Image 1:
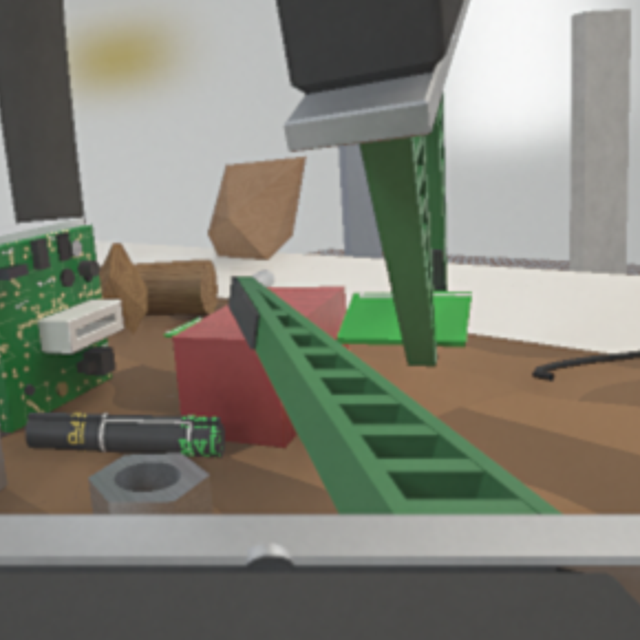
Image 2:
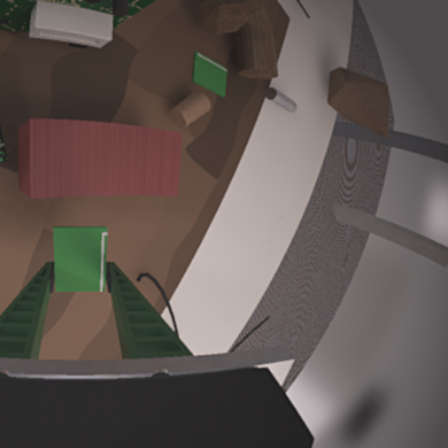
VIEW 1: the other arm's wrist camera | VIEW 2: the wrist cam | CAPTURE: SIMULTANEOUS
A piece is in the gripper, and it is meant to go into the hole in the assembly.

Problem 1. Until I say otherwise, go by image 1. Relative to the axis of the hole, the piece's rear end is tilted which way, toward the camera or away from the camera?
away
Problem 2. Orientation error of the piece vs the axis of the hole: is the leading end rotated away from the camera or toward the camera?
toward
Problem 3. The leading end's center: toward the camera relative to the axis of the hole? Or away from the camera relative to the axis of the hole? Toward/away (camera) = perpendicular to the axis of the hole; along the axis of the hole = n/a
away
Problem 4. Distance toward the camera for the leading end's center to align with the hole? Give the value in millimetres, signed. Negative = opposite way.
+7.4
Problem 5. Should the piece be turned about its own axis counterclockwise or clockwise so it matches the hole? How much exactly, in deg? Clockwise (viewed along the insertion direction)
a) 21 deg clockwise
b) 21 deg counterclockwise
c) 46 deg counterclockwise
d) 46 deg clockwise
a
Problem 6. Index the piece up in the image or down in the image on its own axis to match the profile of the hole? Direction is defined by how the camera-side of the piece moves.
up
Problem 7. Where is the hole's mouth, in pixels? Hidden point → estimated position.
(97, 325)
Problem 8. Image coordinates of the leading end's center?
(345, 317)
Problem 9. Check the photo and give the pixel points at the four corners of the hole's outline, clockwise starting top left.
(76, 330), (115, 313), (116, 321), (77, 338)
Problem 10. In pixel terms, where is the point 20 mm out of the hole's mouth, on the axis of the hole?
(143, 327)
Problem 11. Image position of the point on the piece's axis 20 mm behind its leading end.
(419, 317)
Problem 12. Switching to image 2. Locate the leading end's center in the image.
(80, 226)
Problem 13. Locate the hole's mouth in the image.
(70, 37)
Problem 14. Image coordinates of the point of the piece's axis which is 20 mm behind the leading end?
(80, 268)
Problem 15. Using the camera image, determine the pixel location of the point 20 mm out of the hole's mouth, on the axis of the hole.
(67, 77)
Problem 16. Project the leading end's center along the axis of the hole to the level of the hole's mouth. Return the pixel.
(91, 38)
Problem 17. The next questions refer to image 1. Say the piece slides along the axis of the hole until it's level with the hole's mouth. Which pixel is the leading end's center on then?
(109, 312)
